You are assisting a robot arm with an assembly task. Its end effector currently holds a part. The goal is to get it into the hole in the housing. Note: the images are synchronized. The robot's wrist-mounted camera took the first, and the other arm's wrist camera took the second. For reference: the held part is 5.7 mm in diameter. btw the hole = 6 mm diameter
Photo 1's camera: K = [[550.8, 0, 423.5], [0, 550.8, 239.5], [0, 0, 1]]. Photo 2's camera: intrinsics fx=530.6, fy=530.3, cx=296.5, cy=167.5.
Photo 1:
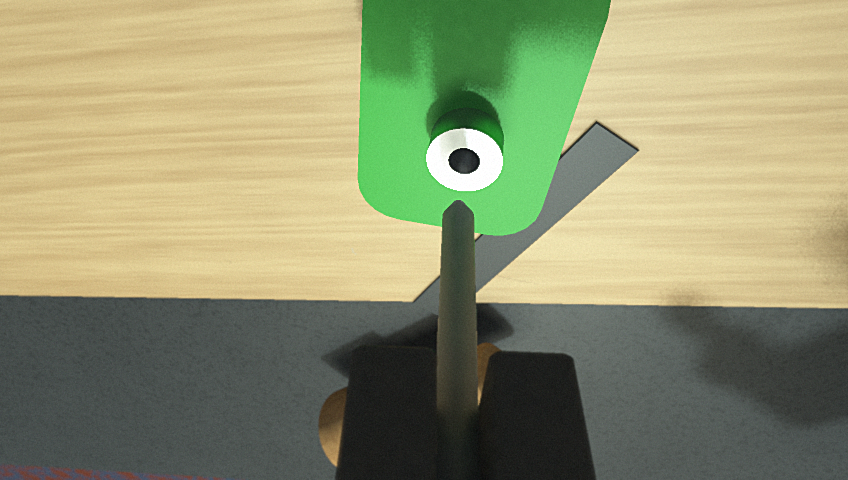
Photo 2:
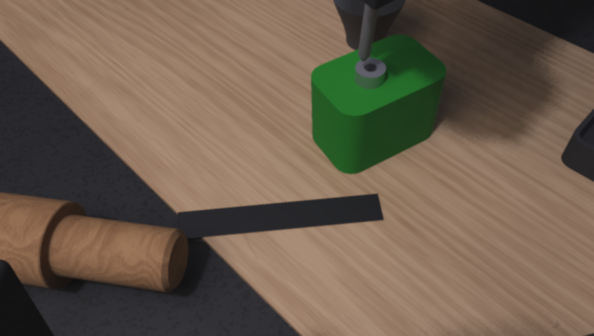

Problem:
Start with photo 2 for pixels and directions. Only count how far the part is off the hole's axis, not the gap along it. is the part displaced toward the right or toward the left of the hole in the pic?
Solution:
toward the left
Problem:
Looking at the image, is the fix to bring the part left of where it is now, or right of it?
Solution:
The fix is to bring it right.
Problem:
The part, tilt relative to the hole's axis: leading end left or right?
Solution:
left
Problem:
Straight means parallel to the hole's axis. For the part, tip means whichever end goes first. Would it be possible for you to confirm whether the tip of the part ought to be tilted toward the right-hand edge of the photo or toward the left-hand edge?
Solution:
It ought to be tilted toward the right-hand edge.
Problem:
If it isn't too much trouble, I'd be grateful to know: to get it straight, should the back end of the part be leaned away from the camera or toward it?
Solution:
Away
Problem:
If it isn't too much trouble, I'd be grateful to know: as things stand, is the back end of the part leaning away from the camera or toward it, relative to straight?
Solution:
Toward
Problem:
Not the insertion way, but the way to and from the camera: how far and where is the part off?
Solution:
3.1 mm too close to the camera
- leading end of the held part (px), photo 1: (458, 204)
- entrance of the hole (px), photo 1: (464, 161)
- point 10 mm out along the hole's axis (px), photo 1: (459, 195)
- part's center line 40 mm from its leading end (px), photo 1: (456, 403)
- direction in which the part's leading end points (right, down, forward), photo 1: [0.05, -0.70, 0.71]
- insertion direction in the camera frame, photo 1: [0.14, -0.69, 0.71]
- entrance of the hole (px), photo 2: (370, 67)
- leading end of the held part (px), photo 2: (363, 59)
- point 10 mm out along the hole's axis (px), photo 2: (372, 50)
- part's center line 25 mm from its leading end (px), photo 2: (370, 15)
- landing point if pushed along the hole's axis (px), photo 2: (362, 71)
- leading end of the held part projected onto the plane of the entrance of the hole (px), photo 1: (461, 181)
